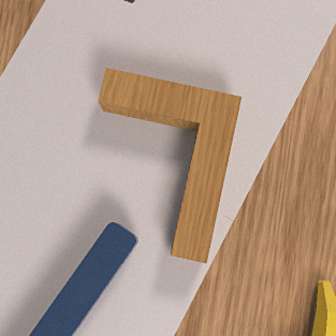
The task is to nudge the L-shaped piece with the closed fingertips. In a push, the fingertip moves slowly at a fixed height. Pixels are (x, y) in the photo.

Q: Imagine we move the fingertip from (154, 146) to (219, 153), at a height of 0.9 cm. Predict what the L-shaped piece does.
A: It slides along with almost no turn.
